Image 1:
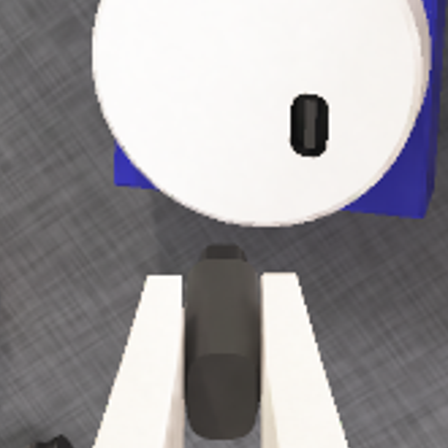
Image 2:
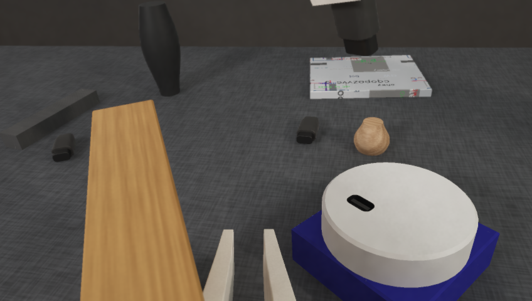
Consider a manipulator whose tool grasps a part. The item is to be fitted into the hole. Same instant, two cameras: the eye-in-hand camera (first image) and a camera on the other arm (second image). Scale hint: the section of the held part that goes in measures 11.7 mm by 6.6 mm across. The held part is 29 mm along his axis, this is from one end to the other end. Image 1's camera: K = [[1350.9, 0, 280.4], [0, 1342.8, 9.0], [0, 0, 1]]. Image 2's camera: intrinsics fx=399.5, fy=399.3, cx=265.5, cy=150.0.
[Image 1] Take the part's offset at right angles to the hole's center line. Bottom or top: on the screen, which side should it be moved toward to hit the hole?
top
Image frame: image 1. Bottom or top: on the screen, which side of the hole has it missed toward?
bottom
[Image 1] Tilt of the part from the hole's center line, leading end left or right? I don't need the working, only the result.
Left
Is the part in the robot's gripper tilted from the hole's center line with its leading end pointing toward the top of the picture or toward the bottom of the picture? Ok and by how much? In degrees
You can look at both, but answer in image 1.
6° up
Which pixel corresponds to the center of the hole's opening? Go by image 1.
(309, 125)
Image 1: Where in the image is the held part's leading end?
(223, 280)
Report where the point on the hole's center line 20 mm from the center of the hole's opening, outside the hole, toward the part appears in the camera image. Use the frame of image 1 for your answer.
(287, 156)
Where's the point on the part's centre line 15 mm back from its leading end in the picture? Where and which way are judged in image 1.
(222, 335)
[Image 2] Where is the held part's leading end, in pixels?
(361, 50)
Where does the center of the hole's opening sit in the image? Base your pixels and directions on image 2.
(360, 202)
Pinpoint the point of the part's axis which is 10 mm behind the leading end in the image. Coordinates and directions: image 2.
(356, 24)
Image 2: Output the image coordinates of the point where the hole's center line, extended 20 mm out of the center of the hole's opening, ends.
(363, 164)
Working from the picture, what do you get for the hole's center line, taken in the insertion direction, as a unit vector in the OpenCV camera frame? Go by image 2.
[0.06, 0.85, 0.53]
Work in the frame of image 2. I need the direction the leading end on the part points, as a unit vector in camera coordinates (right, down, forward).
[0.31, 0.76, 0.58]
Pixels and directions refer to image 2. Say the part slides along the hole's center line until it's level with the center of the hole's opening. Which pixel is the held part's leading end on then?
(352, 199)
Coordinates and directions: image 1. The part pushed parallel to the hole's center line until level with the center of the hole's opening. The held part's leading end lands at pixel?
(313, 145)
